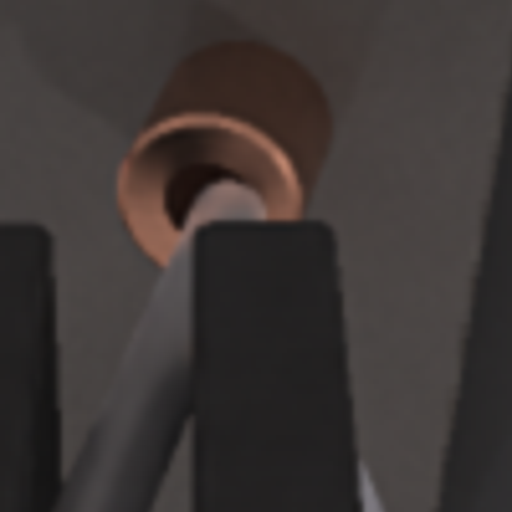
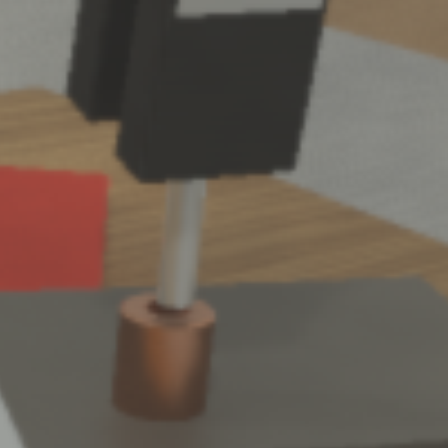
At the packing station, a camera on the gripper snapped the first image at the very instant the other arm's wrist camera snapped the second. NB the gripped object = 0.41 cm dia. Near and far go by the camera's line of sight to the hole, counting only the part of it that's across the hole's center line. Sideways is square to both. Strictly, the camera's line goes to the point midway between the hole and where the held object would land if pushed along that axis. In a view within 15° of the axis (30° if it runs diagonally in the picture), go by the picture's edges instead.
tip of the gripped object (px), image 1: (230, 216)
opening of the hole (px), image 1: (207, 204)
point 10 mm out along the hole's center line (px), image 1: (169, 287)
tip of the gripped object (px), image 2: (175, 301)
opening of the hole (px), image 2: (167, 308)
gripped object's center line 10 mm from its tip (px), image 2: (184, 211)
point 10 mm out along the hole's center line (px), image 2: (176, 219)
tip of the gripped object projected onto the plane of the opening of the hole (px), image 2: (174, 313)
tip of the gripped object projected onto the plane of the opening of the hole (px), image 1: (234, 205)
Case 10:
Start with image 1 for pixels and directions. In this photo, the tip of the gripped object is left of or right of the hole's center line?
right
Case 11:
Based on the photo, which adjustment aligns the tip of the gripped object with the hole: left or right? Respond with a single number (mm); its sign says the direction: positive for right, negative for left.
-1.4
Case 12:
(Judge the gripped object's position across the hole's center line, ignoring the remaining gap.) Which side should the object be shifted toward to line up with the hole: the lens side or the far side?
the far side
